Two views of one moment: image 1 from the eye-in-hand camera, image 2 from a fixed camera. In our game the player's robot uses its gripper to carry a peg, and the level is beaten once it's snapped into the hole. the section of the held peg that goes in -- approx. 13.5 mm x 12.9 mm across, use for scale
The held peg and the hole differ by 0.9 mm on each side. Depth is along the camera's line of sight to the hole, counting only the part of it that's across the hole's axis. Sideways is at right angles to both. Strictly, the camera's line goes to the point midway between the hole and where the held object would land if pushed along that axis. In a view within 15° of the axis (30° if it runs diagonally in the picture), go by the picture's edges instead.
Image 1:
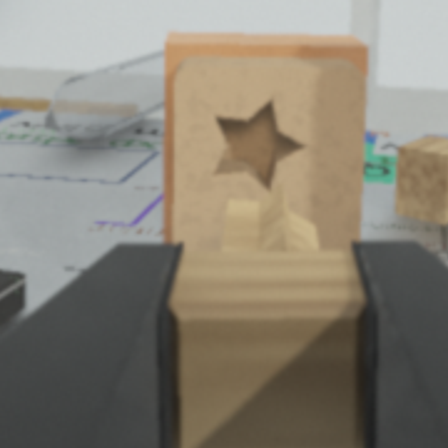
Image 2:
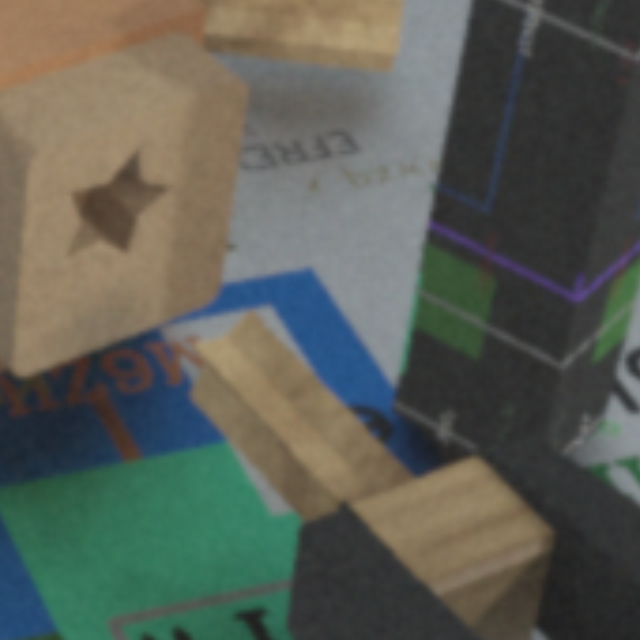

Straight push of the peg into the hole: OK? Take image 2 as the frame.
Not yet. Tilt the peg's tail end 3° toward the top of the picture and 3° away from the viewer, pivoting on its tip. Move the peg 3.3 mm toward the top of the picture and 5.2 mm toward the viewer. Then guide it straight in.
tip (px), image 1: [267, 225]
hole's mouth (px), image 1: [255, 146]
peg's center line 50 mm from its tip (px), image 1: [268, 394]
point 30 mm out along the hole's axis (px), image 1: [266, 196]
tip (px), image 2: [230, 355]
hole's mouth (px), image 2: [115, 210]
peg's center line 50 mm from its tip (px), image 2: [476, 617]
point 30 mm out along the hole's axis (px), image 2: [258, 343]
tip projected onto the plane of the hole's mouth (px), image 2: [115, 246]
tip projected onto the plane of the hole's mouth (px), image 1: [258, 180]
